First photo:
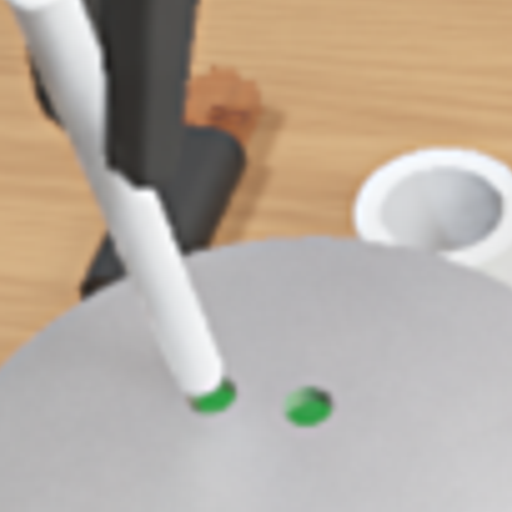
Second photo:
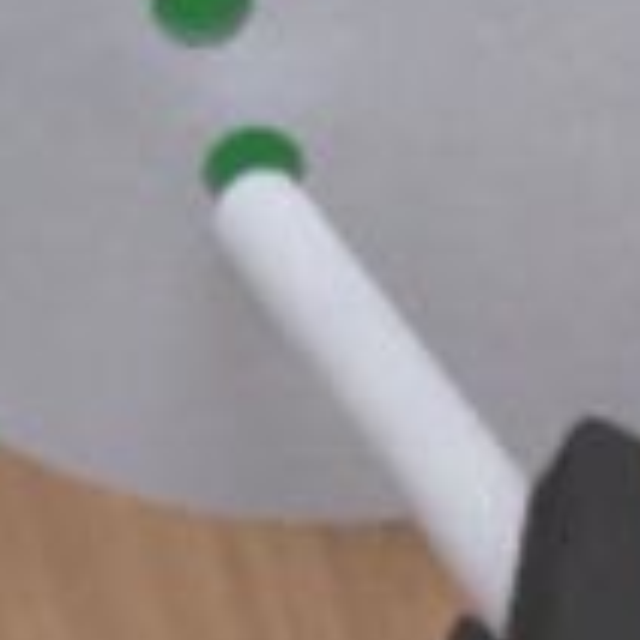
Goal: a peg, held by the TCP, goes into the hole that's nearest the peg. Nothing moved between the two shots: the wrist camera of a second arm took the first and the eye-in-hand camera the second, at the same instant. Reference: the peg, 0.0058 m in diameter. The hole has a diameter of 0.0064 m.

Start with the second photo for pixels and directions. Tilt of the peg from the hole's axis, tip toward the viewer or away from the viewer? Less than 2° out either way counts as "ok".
away

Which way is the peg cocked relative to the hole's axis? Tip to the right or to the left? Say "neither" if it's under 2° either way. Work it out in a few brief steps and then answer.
Tip at (257, 211)
30 mm back along its center line: (413, 423)
If it were straight, that would be at (305, 475)
The difference has a component of 115.8 px to the right
At about 18.62 px/mm, that's 115.8 / 18.62 = 6.2 mm
Its back end leans asin(6.2 / 30) = 12° that way, so its tip points to the left
=> left
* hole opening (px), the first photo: (211, 394)
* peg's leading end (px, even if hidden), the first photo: (199, 375)
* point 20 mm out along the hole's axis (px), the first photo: (183, 282)
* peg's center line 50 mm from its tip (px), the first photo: (95, 126)
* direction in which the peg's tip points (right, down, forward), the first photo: [0.07, 0.41, 0.91]
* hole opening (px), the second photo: (253, 170)
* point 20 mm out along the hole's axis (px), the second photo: (283, 330)
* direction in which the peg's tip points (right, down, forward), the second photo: [-0.44, -0.28, 0.85]
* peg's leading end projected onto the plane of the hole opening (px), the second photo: (253, 187)
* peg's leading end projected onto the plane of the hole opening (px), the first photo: (203, 391)

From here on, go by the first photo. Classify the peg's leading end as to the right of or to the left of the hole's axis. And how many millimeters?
left, 0.9 mm

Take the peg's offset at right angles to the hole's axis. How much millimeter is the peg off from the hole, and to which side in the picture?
0.9 mm to the left
